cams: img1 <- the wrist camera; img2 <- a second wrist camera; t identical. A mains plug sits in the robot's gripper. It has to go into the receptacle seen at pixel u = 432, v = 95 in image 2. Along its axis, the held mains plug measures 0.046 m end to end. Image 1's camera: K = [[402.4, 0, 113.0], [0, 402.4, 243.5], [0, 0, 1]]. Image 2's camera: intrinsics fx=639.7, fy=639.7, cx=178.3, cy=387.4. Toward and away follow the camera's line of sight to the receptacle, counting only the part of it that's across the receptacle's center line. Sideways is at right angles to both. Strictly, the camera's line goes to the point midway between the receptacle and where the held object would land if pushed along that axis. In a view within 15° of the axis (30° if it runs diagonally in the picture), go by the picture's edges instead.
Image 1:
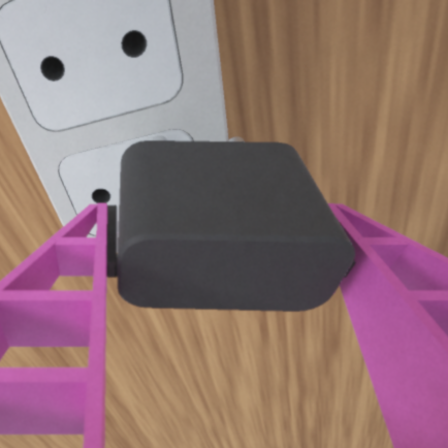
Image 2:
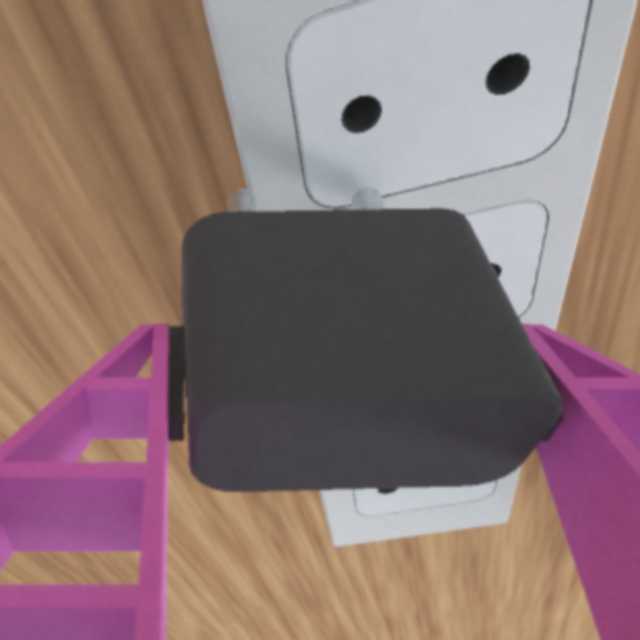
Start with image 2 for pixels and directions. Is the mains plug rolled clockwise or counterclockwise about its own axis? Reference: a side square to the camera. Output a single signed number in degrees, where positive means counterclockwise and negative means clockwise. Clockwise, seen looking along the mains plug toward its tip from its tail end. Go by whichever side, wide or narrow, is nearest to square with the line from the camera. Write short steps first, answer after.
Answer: Across its tip, its midline runs from (227, 199) to (378, 196)
Square to the camera, that would run from (230, 221) to (380, 173)
So it's rolled about 20° clockwise
So: -20
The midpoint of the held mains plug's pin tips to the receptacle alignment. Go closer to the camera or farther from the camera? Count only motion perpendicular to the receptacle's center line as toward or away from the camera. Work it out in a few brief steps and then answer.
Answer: Image 2: tip at (303, 198), receptacle at (432, 95)
Image 1: tip at (197, 143), receptacle at (133, 189)
Let g be the gap along the axis, d the offset away from image 2's camera, and s the offset to the right in image 2
s ≈ -21.0 mm
In image 2 it looks 2.1 mm out along the axis: 0.56 g + 0.82 d + 0.15 s = 2.1
In image 1 it looks -11.0 mm out along the axis: 0.57 g - 0.74 d + 0.37 s = -11.0
Solving: g = 1.4 mm, d = 5.4 mm
So: closer
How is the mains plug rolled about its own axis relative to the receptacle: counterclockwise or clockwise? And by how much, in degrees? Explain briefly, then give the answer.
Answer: Across its tip, its midline runs from (227, 199) to (378, 196)
Matched to the receptacle, that would run from (229, 217) to (380, 178)
So it's rolled about 16° clockwise
So: clockwise, 16°
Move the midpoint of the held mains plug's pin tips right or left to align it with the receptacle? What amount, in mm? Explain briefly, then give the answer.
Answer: Tip at (303, 198), receptacle at (432, 95)
Gap along the axis ≈ 1.4 mm
Pushed straight in, it lands at (301, 192)
Its miss has a component of 156.6 px left
Scale that way ≈ 7.47 px/mm
Offset = 156.6 / 7.47 = 21.0 mm
So: right, 21.0 mm
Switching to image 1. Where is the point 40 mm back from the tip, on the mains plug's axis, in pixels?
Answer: (224, 254)
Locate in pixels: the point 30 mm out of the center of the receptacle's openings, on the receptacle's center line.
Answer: (135, 265)
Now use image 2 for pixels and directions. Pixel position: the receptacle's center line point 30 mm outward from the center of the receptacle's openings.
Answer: (509, 235)
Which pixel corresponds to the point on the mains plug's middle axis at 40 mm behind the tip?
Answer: (356, 406)
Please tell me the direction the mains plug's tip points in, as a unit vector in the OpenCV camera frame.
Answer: [-0.03, -0.78, 0.63]
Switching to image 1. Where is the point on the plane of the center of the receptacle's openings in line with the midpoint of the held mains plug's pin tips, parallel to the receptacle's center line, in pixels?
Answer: (196, 140)
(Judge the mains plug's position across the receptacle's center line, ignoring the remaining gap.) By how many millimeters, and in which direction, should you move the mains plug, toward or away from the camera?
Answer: 11.9 mm away from the camera
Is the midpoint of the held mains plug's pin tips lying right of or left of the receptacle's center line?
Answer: right
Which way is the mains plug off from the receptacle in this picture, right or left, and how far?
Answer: Right, 18.1 mm
